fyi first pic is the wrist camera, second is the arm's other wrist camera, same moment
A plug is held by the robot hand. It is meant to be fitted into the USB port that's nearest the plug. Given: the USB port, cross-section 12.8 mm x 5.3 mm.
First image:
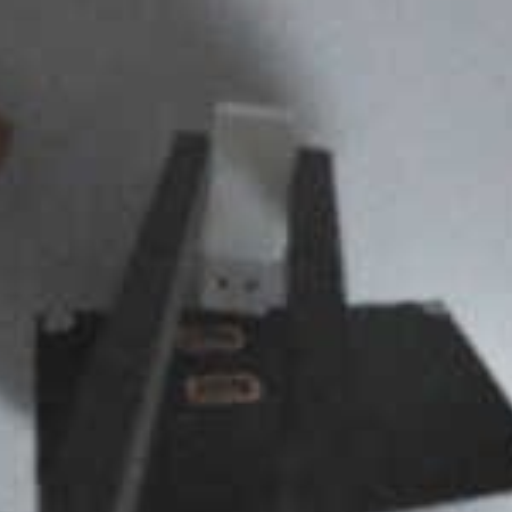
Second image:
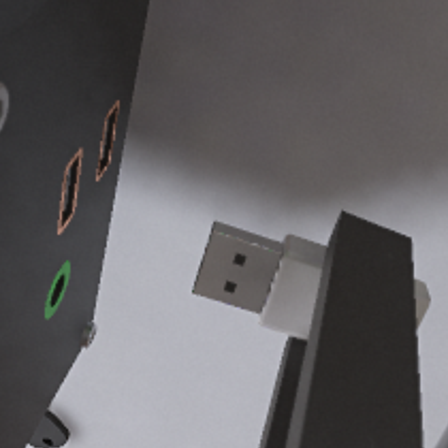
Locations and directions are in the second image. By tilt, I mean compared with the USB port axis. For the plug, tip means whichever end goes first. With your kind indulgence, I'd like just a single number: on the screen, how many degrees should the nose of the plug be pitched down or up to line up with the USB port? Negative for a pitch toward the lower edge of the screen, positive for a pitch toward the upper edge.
+3°

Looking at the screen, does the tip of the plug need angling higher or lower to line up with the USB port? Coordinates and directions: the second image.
Higher

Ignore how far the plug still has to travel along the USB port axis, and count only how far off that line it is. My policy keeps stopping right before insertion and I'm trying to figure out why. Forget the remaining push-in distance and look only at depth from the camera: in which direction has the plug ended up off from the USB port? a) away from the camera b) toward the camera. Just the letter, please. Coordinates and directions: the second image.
b

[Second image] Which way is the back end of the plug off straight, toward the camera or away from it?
Away from the camera, by 6°.

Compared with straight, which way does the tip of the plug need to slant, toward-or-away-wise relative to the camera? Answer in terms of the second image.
Away from the camera

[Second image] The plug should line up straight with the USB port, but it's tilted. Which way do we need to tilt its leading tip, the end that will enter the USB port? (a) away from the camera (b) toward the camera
a

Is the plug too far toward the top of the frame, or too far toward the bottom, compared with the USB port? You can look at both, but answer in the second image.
Too far toward the bottom

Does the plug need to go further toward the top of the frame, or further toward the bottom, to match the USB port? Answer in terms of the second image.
Further toward the top

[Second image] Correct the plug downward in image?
No
